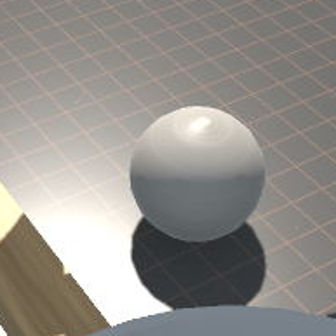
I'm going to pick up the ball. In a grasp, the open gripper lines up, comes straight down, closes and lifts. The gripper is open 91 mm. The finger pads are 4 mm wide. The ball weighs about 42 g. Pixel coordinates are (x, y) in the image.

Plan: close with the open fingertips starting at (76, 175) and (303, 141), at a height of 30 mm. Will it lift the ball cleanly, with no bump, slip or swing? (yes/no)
yes
